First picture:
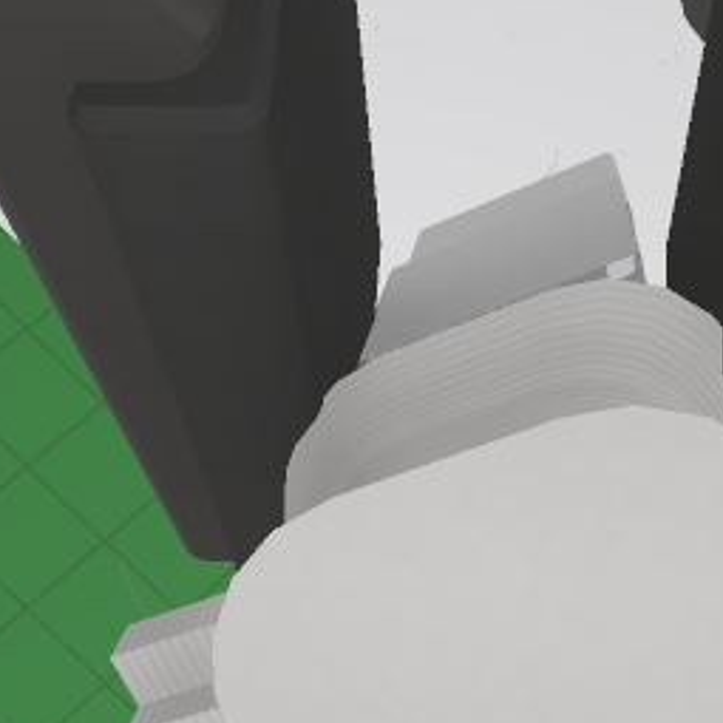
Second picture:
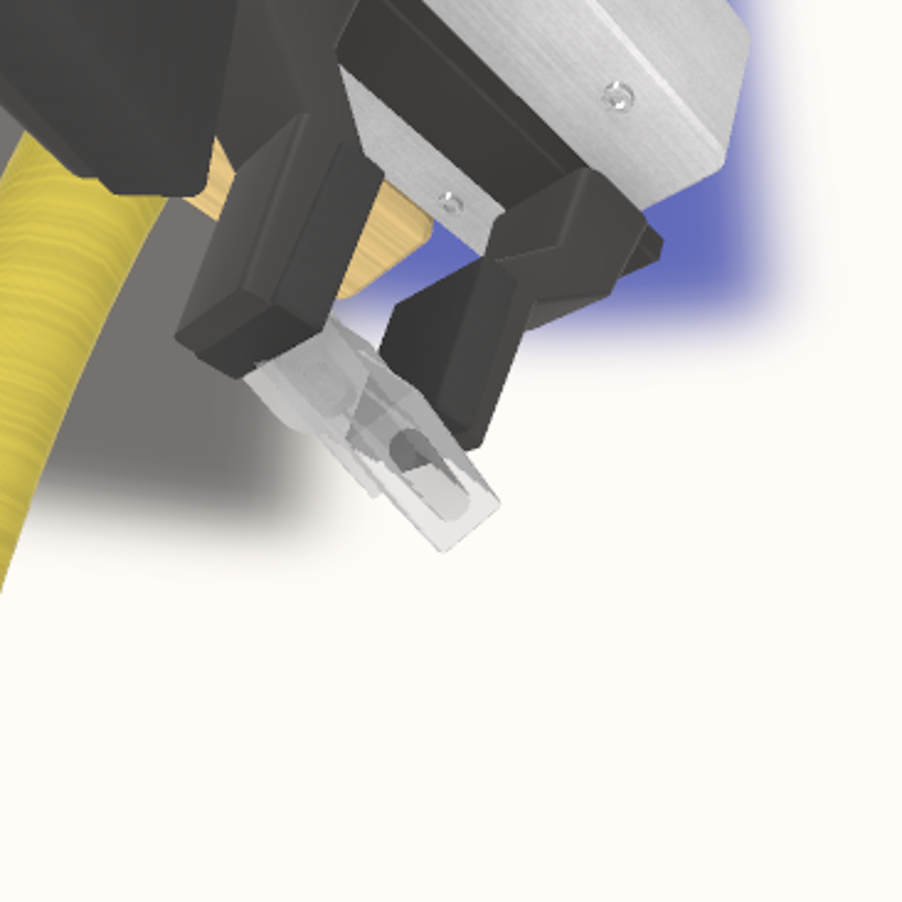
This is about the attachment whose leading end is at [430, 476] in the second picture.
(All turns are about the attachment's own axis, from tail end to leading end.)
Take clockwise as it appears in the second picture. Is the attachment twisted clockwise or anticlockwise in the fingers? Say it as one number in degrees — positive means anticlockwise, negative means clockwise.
-19
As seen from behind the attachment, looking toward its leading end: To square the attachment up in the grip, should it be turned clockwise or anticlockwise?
Clockwise
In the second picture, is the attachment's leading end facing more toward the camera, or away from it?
Toward
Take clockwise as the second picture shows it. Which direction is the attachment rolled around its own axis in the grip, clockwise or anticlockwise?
Clockwise
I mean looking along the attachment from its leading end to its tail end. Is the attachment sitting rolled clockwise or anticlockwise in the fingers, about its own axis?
Clockwise
